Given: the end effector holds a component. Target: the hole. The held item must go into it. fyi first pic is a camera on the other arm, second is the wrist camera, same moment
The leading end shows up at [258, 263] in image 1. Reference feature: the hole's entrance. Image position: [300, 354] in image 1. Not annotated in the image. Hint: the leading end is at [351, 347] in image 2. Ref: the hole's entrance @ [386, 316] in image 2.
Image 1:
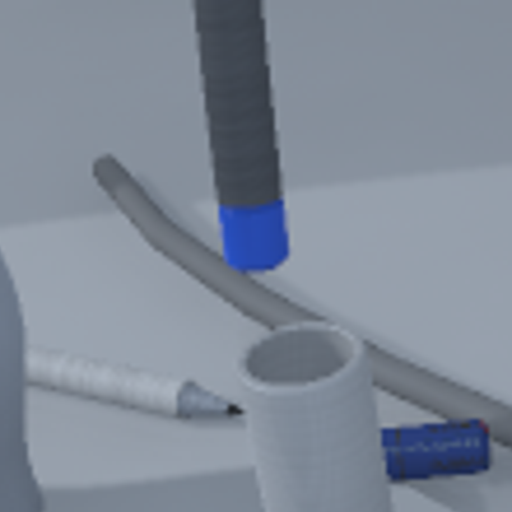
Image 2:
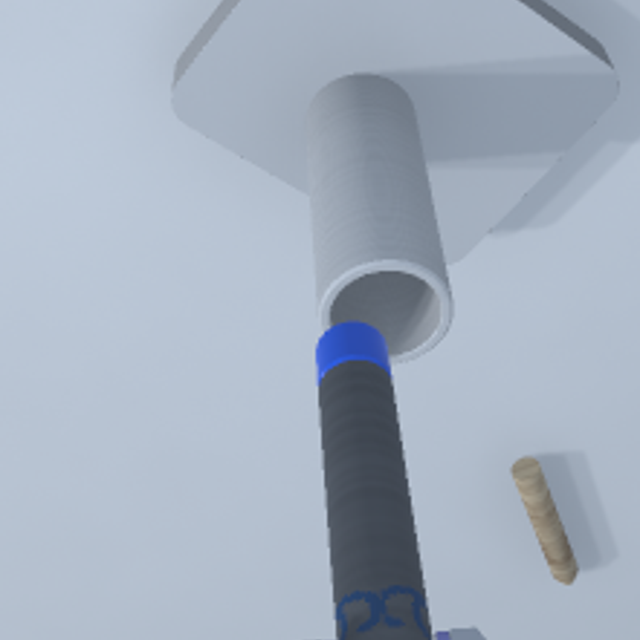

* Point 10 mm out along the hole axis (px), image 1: [288, 283]
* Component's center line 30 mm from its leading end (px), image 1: [230, 27]
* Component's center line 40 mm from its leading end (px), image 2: [378, 589]
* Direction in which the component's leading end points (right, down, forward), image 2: [-0.13, -0.50, 0.86]
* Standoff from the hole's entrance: 10.5 mm
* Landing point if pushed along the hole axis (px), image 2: [345, 290]
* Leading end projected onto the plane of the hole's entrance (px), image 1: [271, 336]
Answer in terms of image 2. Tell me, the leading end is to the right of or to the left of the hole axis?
Left
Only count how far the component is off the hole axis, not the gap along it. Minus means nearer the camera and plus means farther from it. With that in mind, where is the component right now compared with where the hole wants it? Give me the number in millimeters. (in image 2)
-4.7 mm
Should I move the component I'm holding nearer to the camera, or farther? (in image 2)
I should move it farther.
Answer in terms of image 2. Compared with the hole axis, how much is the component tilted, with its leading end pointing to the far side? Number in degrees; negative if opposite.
8
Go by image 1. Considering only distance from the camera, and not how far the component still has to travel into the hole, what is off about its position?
It is too far from the camera
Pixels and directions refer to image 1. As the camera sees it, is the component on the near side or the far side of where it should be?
the far side
